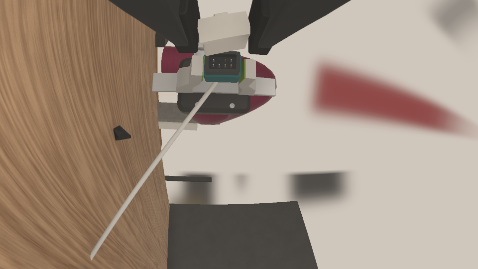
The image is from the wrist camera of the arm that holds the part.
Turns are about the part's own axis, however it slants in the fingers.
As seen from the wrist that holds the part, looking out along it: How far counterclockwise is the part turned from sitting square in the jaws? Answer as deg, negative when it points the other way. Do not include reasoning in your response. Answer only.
14
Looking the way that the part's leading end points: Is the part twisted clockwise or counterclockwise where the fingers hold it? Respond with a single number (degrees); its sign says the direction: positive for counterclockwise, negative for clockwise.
14
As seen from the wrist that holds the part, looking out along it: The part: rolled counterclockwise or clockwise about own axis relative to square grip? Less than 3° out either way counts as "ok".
Counterclockwise
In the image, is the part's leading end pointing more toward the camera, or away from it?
Away
